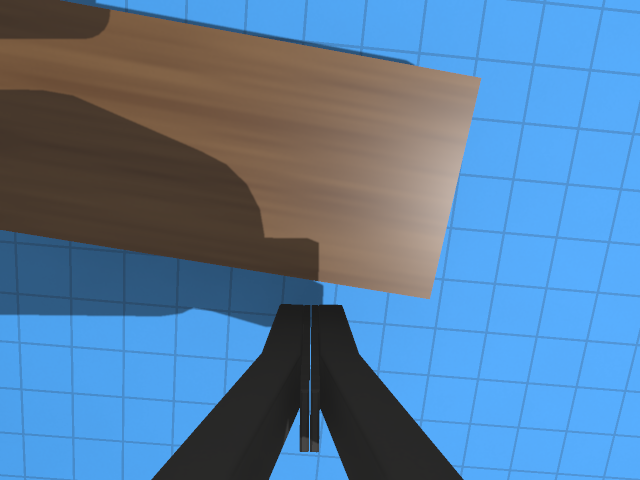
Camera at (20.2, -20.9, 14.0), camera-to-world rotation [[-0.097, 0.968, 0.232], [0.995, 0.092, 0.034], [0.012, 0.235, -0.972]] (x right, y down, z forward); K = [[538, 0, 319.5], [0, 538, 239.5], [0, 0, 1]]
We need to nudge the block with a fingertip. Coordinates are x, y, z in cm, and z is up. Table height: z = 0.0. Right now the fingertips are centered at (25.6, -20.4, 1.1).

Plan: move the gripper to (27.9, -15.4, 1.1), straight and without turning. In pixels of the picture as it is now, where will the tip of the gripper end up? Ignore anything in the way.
(490, 422)

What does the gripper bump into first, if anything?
Nothing
